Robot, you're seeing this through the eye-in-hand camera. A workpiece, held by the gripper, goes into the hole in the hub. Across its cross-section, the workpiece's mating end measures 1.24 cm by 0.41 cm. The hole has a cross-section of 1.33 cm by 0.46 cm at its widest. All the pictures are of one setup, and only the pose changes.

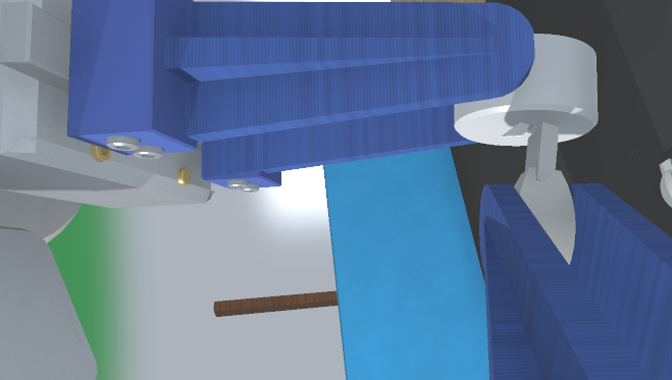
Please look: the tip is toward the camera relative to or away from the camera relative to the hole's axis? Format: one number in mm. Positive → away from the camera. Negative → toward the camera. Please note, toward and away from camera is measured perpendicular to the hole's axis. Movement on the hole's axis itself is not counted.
-8.7
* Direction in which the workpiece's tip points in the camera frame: [0.12, -0.98, 0.13]

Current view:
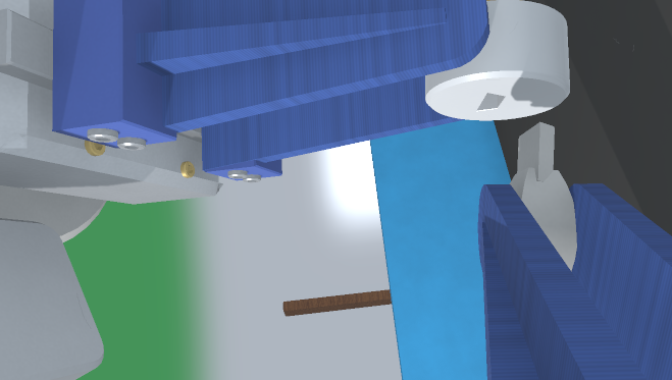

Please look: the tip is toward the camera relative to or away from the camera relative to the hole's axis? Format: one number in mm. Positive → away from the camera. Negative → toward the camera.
-5.6
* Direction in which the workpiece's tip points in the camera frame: [0.06, -0.99, 0.12]

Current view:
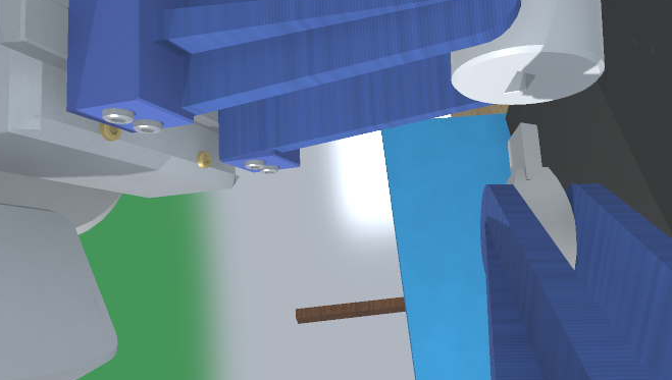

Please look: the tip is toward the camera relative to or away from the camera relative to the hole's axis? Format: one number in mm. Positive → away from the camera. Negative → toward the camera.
0.1
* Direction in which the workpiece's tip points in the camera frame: [-0.07, -0.98, 0.19]
